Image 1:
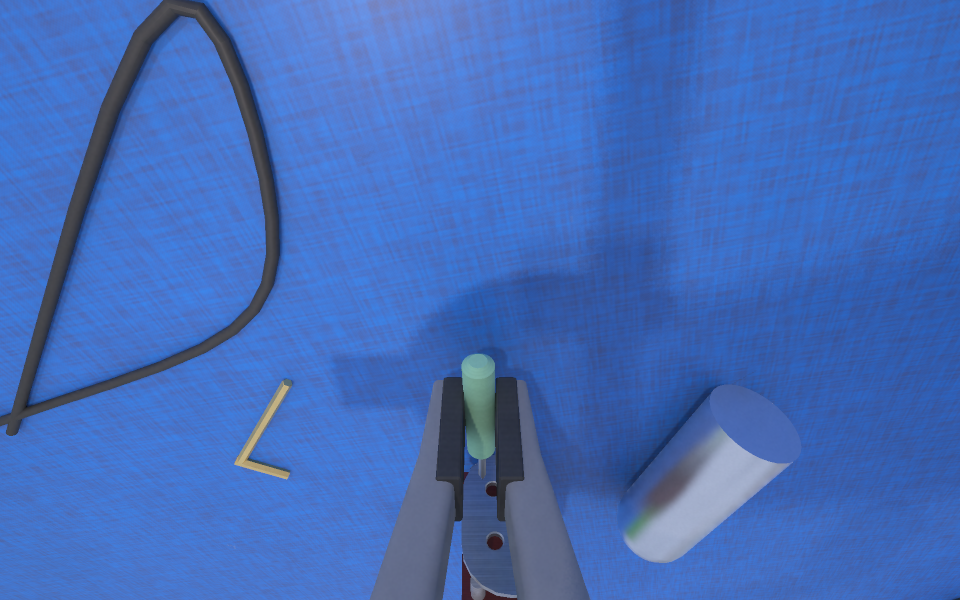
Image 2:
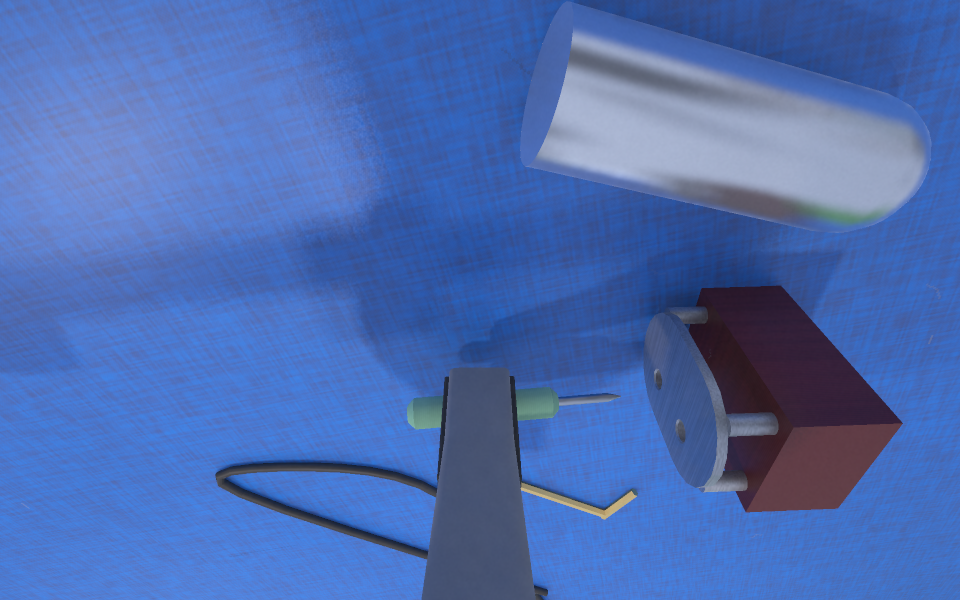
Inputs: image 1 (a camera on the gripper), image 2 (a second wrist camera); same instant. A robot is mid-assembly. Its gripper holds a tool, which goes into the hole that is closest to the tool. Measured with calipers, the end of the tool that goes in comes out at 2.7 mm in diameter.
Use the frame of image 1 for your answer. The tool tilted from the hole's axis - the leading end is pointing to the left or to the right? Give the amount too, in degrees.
1° right
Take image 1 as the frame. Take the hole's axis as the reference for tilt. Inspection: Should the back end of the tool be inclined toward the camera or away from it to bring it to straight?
The back end should be inclined 2° away from the camera.
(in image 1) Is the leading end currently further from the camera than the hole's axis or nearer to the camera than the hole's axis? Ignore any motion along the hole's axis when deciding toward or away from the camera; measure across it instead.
Nearer
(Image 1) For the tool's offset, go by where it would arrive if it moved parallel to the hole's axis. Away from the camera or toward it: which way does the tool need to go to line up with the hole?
away
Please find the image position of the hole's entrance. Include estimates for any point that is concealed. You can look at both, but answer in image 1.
(493, 488)
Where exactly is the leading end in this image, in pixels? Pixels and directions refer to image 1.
(482, 478)
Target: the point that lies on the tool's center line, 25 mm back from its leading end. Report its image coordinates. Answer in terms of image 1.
(481, 439)
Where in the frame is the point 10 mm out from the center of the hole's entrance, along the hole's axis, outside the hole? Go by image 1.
(493, 474)
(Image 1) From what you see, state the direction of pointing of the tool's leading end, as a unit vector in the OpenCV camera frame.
[0.02, 0.74, 0.67]
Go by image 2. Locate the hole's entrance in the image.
(657, 379)
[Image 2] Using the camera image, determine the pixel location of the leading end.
(620, 396)
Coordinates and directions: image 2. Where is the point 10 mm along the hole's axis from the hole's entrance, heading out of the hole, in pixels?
(624, 380)
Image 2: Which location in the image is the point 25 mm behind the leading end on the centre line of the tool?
(536, 403)
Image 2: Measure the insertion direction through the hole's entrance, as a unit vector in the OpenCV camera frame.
[1.00, -0.03, 0.02]
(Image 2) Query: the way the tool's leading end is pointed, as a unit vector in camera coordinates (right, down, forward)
[1.00, -0.08, 0.04]
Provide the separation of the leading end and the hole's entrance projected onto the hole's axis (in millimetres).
11.1
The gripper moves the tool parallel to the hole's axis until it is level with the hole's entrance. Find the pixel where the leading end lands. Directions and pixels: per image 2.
(657, 394)
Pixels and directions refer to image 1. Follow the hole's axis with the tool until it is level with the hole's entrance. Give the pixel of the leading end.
(482, 495)
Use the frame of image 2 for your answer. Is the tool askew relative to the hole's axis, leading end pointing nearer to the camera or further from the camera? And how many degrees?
1° further
